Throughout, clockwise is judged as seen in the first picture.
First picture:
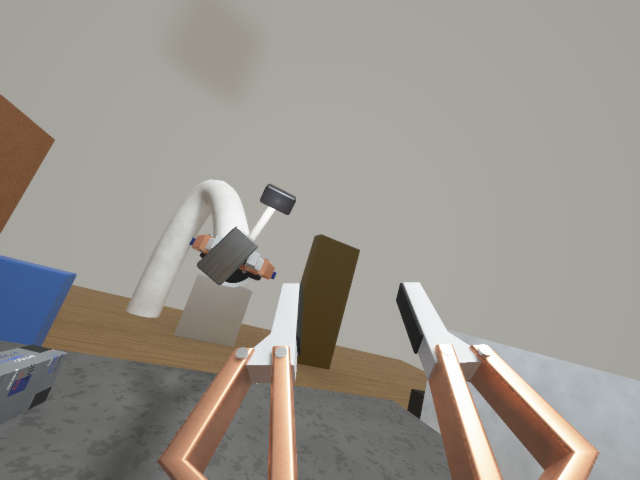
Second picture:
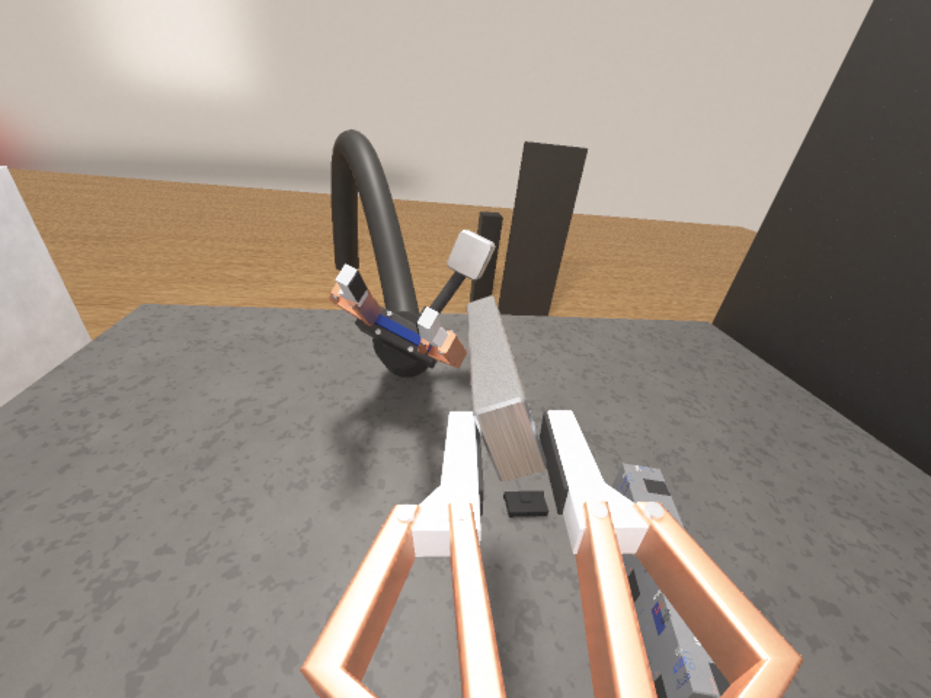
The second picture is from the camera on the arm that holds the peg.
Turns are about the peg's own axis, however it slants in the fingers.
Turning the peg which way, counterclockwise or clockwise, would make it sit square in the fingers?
Counterclockwise
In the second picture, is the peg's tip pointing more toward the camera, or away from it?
Away
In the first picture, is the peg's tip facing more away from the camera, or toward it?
Toward
